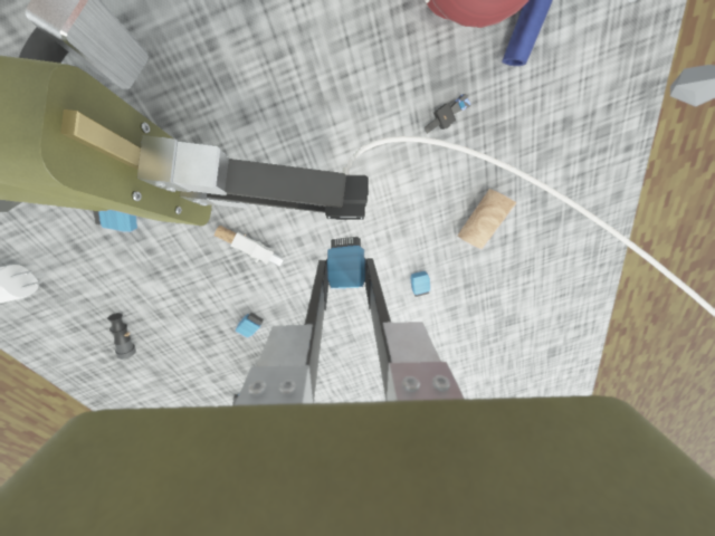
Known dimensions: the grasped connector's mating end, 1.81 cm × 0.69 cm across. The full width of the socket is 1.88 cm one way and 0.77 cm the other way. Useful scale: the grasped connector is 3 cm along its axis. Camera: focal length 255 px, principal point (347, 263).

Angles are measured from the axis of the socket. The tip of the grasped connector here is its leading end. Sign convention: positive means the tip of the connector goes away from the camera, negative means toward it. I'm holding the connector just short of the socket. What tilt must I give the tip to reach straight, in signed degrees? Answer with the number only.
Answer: -8
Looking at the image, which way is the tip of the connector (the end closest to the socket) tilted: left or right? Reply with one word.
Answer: left
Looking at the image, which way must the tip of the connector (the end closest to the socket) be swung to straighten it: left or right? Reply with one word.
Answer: right
